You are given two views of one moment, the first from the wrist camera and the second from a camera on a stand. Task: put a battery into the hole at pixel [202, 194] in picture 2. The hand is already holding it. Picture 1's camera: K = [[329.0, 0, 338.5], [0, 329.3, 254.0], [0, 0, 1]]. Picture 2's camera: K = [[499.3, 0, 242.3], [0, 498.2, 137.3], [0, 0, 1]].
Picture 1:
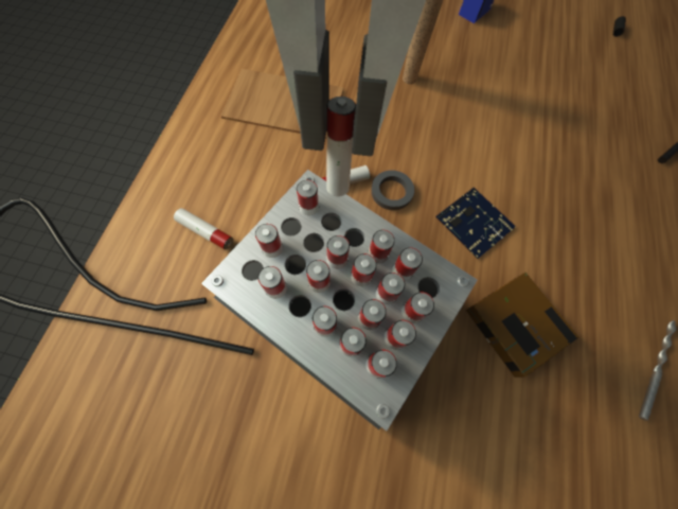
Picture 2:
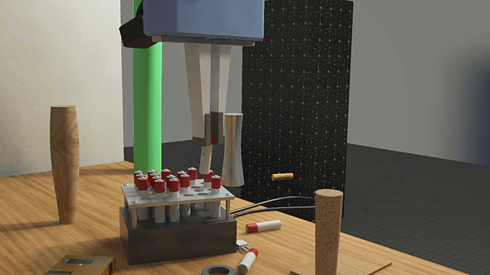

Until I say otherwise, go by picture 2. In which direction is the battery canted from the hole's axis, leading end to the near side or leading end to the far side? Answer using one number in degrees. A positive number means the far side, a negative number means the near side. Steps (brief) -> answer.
If it were straight, the battery would be seen about 77° from end-on
It's seen about 72° from end-on
Its rear end leans 77 - 72 = 5° to the near side, so its leading end points to the far side
Final answer: +5
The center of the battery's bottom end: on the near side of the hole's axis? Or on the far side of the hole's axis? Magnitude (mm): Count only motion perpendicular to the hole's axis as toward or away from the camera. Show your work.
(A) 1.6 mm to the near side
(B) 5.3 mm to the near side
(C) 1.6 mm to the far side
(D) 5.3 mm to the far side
Picture 2: leading end at (204, 172), hole at (202, 194)
Picture 1: leading end at (337, 188), hole at (331, 221)
Let g be the gap along the axis, d the offset away from picture 2's camera, and s the offset to the right in picture 2
s ≈ 2.1 mm
In picture 2 it looks 22.1 mm out along the axis: 0.96 g + 0.26 d = 22.1
In picture 1 it looks 2.8 mm across the axis (right is positive): -0.78 d - 0.63 s = 2.8
Solving: g = 24.5 mm, d = -5.3 mm
Final answer: B
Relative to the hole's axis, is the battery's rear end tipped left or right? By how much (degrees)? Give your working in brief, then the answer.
Leading end at (204, 172)
20 mm back along its center line: (206, 154)
If it were straight, that would be at (204, 154)
The difference has a component of 2.1 px right
At about 0.97 px/mm, that's 2.1 / 0.97 = 2.2 mm
Its rear end leans asin(2.2 / 20) = 6° that way, so its leading end points left
Final answer: Right, 6°
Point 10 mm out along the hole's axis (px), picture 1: (331, 212)
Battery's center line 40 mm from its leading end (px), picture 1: (341, 114)
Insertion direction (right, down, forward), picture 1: [-0.03, 0.36, 0.93]
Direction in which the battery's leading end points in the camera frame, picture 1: [-0.03, 0.49, 0.87]
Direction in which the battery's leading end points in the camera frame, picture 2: [-0.13, 0.96, 0.24]
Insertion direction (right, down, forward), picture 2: [-0.01, 0.99, 0.15]
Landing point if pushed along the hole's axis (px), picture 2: (204, 195)
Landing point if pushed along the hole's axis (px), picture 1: (336, 213)
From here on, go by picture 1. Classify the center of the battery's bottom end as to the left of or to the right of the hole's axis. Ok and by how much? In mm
Right, 2.8 mm
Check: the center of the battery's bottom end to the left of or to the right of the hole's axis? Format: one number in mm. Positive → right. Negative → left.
+2.8
